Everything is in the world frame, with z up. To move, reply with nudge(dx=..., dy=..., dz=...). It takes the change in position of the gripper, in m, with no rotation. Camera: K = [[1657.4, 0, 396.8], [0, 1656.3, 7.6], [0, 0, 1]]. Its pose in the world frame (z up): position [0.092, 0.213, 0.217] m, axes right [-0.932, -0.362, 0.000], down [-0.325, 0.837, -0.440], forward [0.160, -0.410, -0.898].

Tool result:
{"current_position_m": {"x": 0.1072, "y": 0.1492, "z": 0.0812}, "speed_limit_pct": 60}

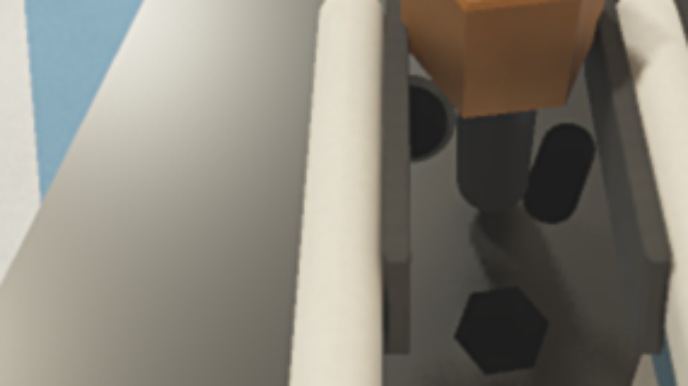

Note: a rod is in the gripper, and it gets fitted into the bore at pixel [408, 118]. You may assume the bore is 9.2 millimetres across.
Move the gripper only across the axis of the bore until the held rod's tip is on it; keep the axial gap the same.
nudge(dx=0.0121, dy=-0.0060, dz=0.0000)

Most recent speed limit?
60%

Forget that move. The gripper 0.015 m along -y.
nudge(dx=0.0000, dy=-0.0150, dz=0.0000)
